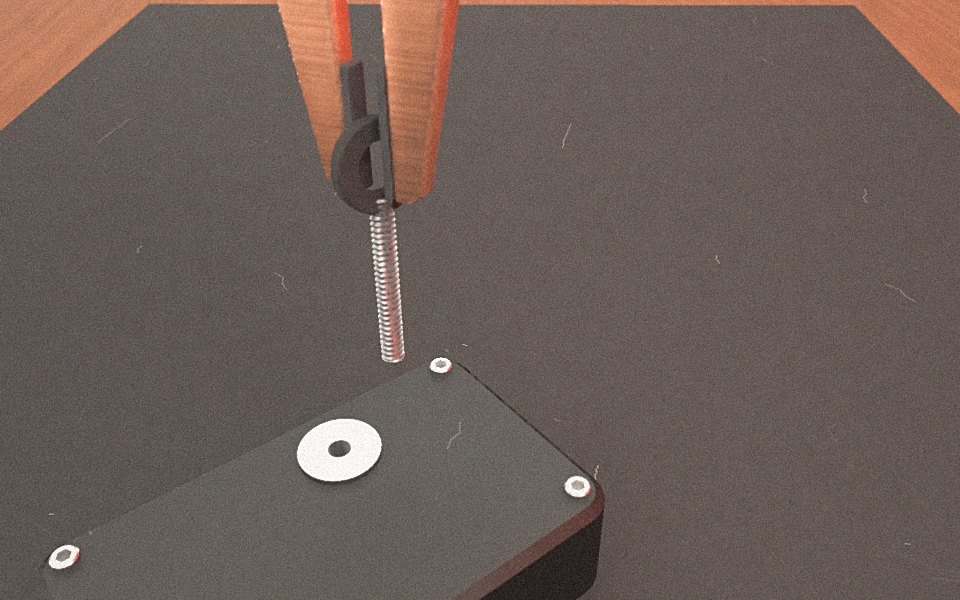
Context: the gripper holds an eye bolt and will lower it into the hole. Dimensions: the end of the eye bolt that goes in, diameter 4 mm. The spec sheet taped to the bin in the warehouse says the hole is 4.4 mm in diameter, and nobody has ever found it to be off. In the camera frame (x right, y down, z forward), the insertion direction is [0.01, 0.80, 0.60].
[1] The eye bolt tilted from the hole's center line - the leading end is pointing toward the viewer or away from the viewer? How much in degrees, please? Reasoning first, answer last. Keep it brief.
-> If it were straight, the eye bolt would be seen about 50° from end-on
It's seen about 59° from end-on
Its top leans 59 - 50 = 9° away from the viewer, so its leading end points toward the viewer
Final answer: 9 deg toward
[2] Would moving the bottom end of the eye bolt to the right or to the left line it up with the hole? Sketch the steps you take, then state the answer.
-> Leading end at (393, 357), hole at (339, 448)
Gap along the axis ≈ 21.8 mm
Pushed straight in, it lands at (402, 446)
Its miss has a component of 62.6 px to the right
Scale that way ≈ 5.46 px/mm
Offset = 62.6 / 5.46 = 11.5 mm
Final answer: Left
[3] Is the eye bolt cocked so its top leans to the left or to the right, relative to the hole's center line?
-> Right
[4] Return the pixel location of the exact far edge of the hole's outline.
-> (338, 440)
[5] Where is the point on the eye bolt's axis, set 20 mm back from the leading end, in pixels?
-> (384, 249)
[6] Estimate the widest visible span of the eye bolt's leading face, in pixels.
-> 23
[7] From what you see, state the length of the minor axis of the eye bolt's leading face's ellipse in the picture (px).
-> 12
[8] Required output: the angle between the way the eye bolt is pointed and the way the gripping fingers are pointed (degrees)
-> 4
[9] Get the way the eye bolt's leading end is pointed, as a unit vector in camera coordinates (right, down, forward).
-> [0.02, 0.89, 0.46]
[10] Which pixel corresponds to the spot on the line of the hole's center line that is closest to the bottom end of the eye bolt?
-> (324, 359)
